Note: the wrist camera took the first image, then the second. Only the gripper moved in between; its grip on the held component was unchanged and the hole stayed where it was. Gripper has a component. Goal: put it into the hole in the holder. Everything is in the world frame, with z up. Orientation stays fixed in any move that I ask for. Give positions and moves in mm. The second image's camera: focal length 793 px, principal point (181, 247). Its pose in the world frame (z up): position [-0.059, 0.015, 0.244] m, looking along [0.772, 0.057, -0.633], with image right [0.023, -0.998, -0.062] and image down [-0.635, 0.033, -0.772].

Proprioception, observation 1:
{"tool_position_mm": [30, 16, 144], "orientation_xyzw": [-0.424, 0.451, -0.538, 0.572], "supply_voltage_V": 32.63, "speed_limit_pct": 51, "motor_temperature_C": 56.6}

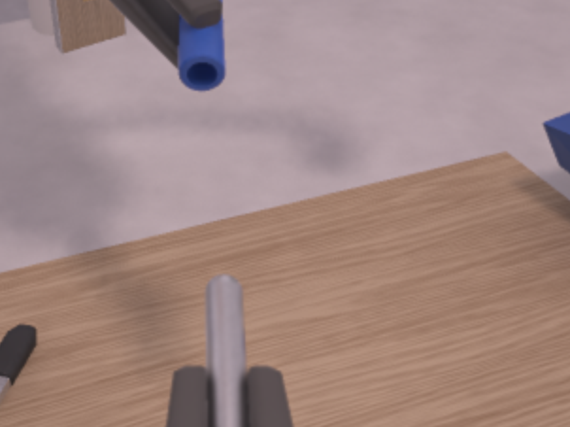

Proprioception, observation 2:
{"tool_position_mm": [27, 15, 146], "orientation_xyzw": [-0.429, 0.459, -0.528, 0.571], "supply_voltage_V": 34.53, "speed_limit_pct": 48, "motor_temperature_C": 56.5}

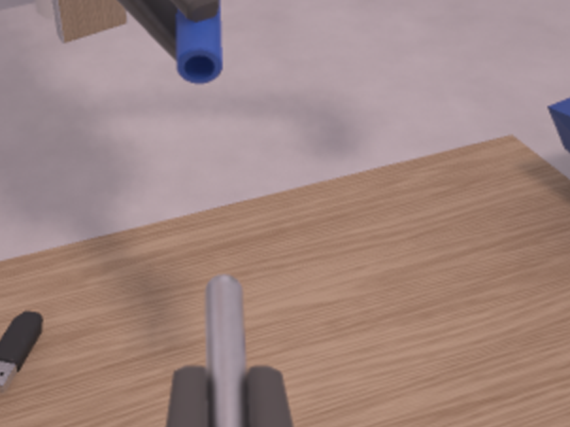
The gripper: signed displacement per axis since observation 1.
[-3, -1, 2]
